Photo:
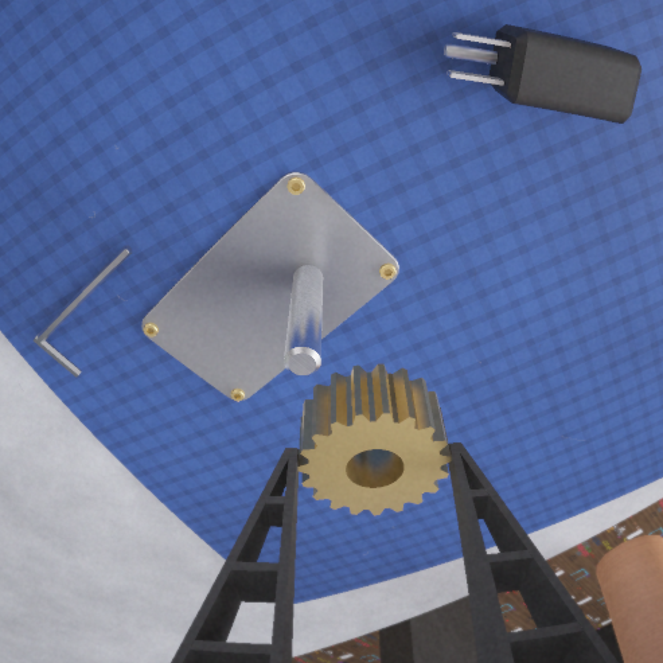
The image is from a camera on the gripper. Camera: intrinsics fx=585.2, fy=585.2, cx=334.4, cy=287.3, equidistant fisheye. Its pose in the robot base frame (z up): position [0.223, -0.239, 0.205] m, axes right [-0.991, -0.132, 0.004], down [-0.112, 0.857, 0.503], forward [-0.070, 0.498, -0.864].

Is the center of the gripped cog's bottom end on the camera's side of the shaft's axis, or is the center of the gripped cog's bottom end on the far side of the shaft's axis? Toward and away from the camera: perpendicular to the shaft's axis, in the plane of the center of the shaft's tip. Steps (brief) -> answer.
Leading end at (371, 419), shaft at (302, 364)
Gap along the axis ≈ 37.7 mm
Pushed straight on, it lands at (364, 333)
Its miss has a component of 30.4 px towards the camera
Scale that way ≈ 2.61 px/mm
Offset = 30.4 / 2.61 = 11.6 mm
Answer: Camera's side

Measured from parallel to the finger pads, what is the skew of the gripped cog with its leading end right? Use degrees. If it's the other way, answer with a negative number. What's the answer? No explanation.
0

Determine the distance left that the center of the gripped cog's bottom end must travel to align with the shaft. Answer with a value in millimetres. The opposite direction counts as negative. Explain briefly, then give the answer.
Leading end at (371, 419), shaft at (302, 364)
Gap along the axis ≈ 37.7 mm
Pushed straight on, it lands at (364, 333)
Its miss has a component of 62.4 px right
Scale that way ≈ 3.24 px/mm
Offset = 62.4 / 3.24 = 19.3 mm
Answer: 19.3

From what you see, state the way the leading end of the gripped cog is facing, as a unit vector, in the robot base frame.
[0.00, 0.00, -1.00]

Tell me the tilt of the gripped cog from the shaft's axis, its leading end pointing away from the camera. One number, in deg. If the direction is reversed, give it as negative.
0

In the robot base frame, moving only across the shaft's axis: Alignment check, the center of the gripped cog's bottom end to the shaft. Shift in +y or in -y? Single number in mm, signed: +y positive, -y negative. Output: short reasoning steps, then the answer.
Move right ≈ -19.3 mm, along [-0.99, -0.13, 0.00]
Move away from the camera ≈ 11.7 mm, along [-0.13, 0.99, 0.00]
y: -19.3 × -0.13 + 11.7 × 0.99 = 14.1 mm
Answer: 14.1

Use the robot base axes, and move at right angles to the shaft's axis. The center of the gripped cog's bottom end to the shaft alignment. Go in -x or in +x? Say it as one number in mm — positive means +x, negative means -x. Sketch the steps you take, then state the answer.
Move right ≈ -19.3 mm, along [-0.99, -0.13, 0.00]
Move away from the camera ≈ 11.7 mm, along [-0.13, 0.99, 0.00]
x: -19.3 × -0.99 + 11.7 × -0.13 = 17.6 mm
Answer: 17.6

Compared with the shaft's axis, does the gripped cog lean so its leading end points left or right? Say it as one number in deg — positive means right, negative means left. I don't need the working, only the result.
0

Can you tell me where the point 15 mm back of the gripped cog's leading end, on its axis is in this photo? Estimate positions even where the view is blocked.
(374, 462)

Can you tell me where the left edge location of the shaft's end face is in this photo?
(288, 364)

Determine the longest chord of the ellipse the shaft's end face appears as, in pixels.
28 px

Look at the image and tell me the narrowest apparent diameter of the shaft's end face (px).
22 px

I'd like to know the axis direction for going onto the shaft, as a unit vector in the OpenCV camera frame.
[0.00, -0.50, 0.86]

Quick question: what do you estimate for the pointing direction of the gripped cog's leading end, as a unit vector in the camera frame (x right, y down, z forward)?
[0.00, -0.50, 0.86]

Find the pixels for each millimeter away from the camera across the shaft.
2.5

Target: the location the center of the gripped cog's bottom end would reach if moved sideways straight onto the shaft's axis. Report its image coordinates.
(296, 451)

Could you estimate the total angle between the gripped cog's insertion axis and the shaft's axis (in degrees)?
0 deg

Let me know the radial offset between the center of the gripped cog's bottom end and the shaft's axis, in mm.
22.5 mm
